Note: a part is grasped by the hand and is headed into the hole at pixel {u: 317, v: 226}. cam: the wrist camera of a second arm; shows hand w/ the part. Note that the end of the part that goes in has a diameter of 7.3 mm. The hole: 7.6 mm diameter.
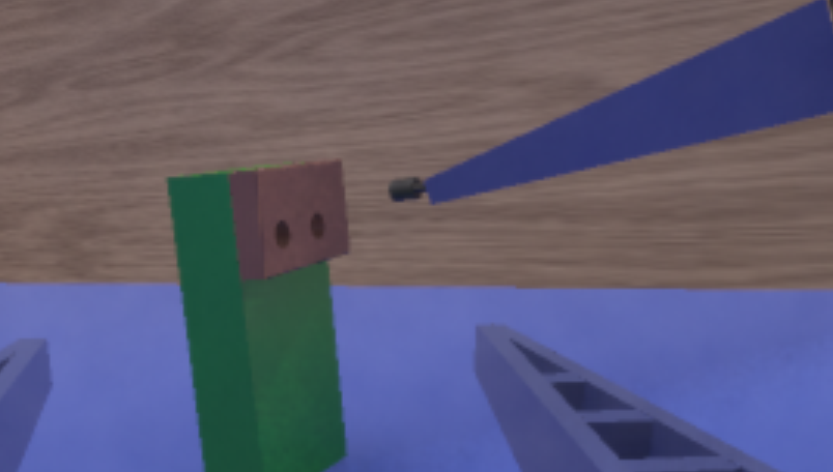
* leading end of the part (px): (393, 190)
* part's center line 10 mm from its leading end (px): (422, 187)
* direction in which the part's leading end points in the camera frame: [-0.85, 0.03, 0.53]
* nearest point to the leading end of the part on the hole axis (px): (323, 225)
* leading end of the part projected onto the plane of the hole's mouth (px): (388, 191)
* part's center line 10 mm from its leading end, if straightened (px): (422, 188)
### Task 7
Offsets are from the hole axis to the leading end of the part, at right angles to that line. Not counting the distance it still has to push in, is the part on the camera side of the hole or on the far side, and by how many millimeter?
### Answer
On the far side, 46.3 mm.
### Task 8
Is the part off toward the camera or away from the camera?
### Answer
away from the camera
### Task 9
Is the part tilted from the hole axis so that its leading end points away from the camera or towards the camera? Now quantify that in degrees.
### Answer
Unclear from this view: somewhere between 16° towards and 17° away. I'd look again from closer, or from another side.
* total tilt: 3°
